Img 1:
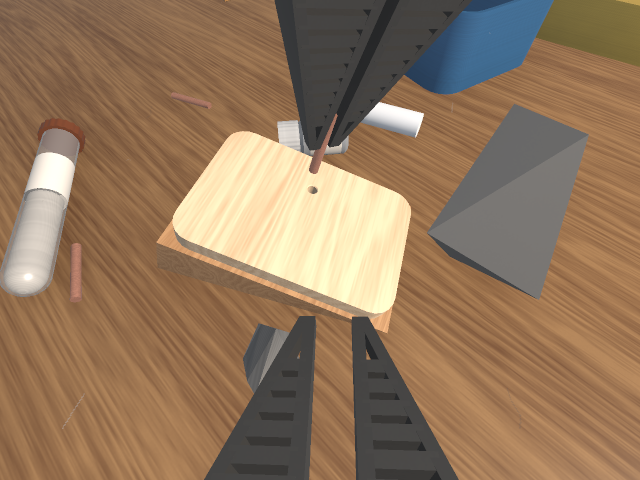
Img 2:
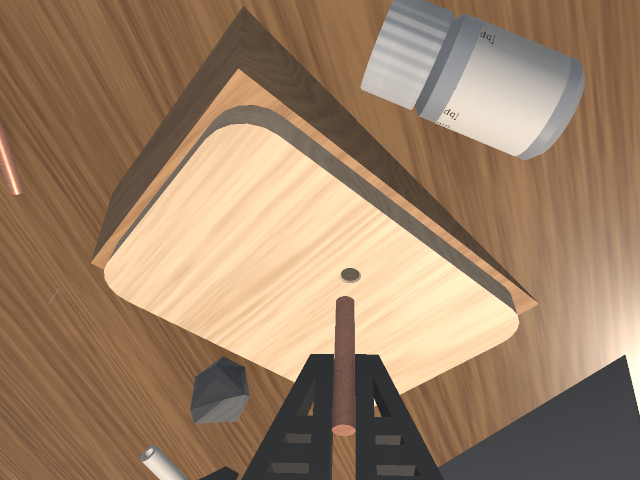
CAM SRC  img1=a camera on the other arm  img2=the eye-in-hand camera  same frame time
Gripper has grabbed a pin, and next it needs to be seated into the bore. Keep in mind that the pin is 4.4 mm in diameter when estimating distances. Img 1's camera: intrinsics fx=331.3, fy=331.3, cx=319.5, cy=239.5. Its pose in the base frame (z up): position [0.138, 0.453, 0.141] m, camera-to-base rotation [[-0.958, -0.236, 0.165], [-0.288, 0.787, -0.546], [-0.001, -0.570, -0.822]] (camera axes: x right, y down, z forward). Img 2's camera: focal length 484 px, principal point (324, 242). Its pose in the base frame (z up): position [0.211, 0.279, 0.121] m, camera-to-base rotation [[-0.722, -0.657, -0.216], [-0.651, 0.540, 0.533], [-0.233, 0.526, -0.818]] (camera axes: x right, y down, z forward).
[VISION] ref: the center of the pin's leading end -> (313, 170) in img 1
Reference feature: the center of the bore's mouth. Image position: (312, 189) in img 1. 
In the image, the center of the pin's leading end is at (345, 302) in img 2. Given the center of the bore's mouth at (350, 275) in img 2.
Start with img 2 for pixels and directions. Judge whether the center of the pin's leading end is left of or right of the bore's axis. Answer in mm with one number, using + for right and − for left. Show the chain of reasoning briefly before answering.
Tip at (345, 302), bore at (350, 275)
Gap along the axis ≈ 11.2 mm
Pushed straight in, it lands at (345, 268)
Its miss has a component of 4.4 px left
Scale that way ≈ 3.92 px/mm
Offset = 4.4 / 3.92 = 1.1 mm
Final answer: -1.1
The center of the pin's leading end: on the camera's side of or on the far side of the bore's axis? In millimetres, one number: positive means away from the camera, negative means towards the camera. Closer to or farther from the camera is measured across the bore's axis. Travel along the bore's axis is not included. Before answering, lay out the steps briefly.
Img 2: tip at (345, 302), bore at (350, 275)
Img 1: tip at (313, 170), bore at (312, 189)
Let g be the gap along the axis, d the offset away from img 2's camera, and s the offset to the right in img 2
s ≈ -1.1 mm
In img 2 it looks 6.3 mm out along the axis: 0.72 g + 0.69 d = 6.3
In img 1 it looks 8.3 mm out along the axis: 0.65 g - 0.58 d + 0.49 s = 8.3
Solving: g = 11.3 mm, d = -2.6 mm
Final answer: -2.6
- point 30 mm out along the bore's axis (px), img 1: (328, 144)
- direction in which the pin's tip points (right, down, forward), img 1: [-0.24, 0.50, 0.83]
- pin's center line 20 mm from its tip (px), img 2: (344, 375)
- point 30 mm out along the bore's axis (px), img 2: (349, 378)
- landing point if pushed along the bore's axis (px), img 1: (308, 185)
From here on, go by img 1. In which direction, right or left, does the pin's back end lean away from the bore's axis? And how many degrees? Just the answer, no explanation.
0°
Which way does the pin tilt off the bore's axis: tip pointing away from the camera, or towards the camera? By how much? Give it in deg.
1° towards
